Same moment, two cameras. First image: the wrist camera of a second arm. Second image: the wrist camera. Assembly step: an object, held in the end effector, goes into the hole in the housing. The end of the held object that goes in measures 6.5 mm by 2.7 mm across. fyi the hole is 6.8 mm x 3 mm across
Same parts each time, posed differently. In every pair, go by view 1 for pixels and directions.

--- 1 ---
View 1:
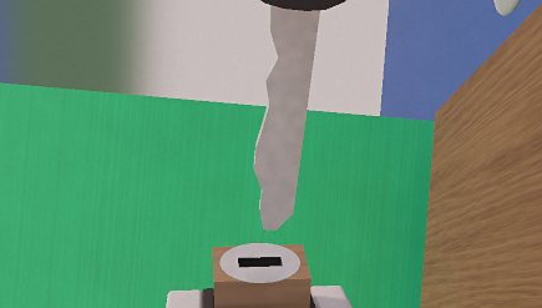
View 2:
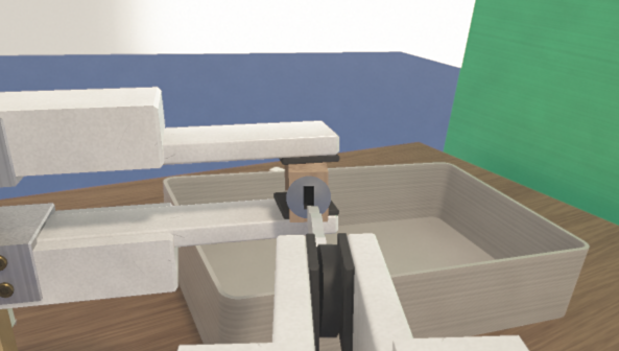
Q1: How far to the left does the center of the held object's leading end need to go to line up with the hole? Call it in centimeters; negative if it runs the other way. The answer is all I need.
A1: +0.1
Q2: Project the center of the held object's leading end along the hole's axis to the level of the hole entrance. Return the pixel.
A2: (268, 259)
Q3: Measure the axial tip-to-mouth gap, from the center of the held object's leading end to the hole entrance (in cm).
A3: 0.6 cm

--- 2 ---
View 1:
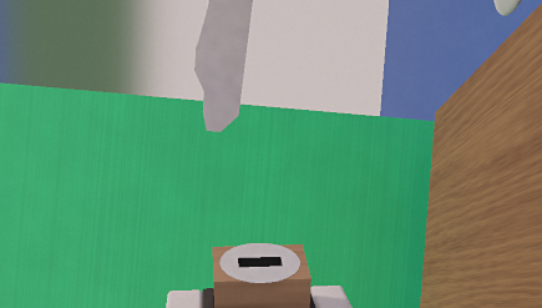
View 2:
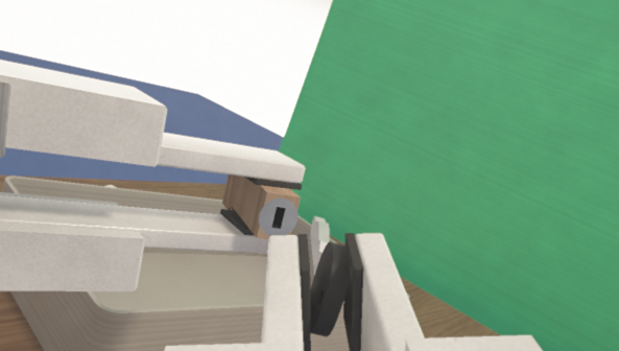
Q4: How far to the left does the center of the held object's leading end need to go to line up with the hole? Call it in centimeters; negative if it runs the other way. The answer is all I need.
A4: -0.7
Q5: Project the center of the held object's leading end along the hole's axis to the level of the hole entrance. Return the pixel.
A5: (217, 252)
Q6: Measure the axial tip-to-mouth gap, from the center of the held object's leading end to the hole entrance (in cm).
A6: 2.1 cm
